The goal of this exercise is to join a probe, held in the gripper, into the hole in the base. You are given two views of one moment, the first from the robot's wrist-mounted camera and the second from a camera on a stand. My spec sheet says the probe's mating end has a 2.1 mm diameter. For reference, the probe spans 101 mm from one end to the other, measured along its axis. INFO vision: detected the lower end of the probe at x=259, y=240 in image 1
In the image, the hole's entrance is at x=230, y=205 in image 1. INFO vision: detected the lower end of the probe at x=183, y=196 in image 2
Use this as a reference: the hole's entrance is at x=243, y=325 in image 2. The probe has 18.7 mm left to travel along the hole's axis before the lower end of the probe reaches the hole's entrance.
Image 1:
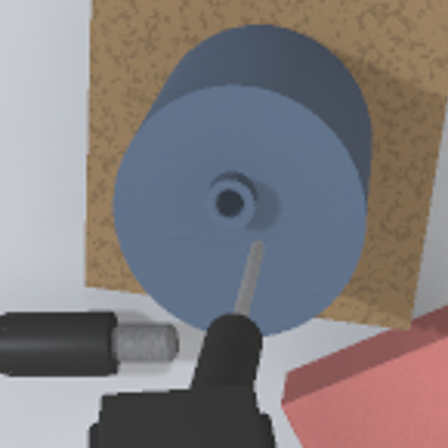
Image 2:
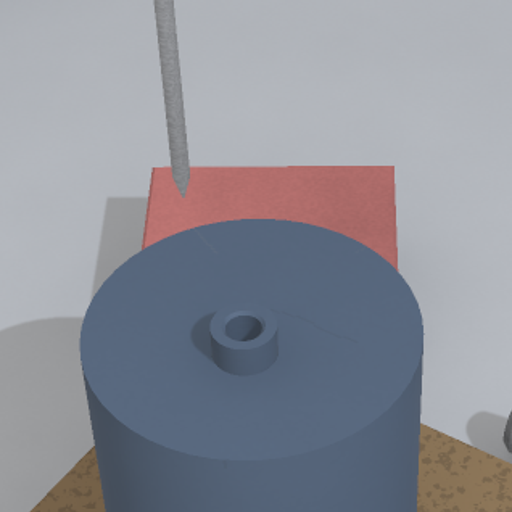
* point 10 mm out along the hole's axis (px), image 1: x=223, y=224
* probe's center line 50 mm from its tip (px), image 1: x=226, y=371
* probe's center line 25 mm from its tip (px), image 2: x=165, y=15
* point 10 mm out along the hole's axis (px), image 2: x=239, y=265
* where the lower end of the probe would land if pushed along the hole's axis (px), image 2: x=194, y=312
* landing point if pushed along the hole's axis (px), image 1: x=269, y=202
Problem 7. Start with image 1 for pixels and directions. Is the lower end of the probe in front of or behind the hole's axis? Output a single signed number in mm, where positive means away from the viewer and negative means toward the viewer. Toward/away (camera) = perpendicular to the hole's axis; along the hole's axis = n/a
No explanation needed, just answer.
-2.5
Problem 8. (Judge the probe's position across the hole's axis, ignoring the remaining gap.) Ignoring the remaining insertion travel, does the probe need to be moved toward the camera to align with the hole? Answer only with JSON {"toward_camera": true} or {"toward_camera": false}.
{"toward_camera": false}
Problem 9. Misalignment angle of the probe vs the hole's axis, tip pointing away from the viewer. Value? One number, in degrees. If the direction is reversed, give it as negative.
0.3
